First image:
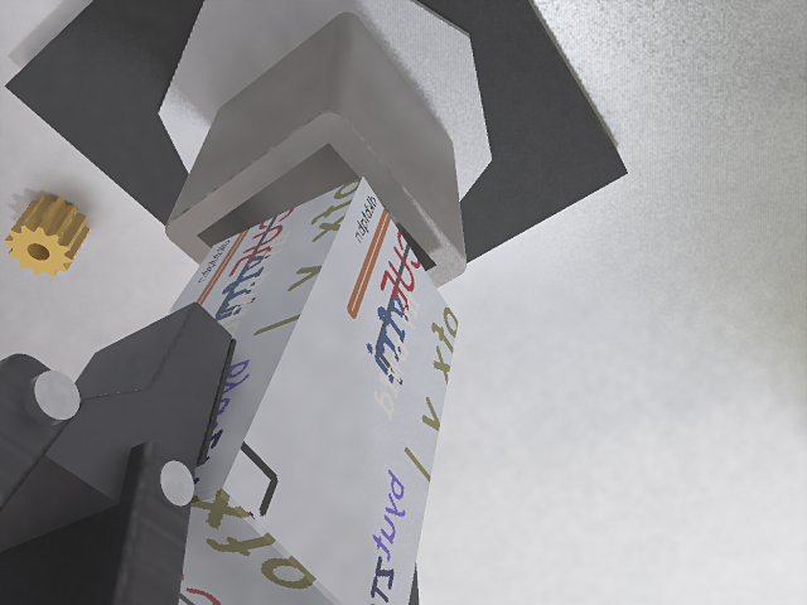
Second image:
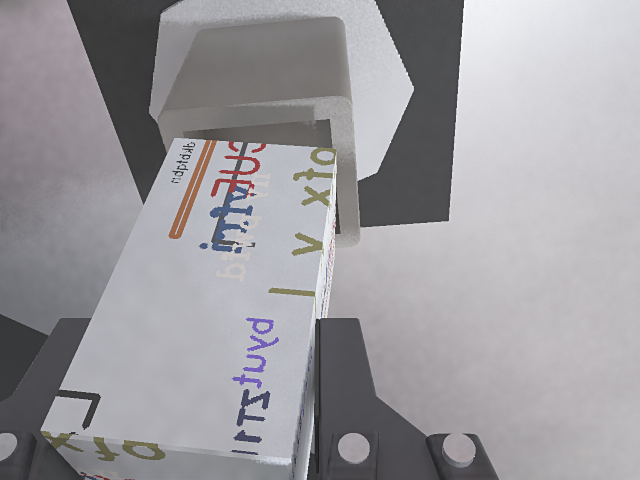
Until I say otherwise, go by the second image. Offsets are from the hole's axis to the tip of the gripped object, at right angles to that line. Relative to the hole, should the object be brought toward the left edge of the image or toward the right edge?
It should be brought toward the right edge.
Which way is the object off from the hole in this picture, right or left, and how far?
Left, 0.8 mm
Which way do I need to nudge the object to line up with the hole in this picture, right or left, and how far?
Right, 0.8 mm
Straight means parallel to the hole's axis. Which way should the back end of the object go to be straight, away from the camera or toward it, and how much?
Toward the camera, 9 degrees.
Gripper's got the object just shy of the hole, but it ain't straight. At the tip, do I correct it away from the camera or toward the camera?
Away
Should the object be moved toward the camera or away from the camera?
away from the camera
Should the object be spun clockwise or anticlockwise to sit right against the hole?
anticlockwise
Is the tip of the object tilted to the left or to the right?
The tip is tilted to the right.
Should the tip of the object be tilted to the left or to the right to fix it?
The tip should be tilted to the left.
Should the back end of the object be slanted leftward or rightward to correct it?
It should be slanted rightward.
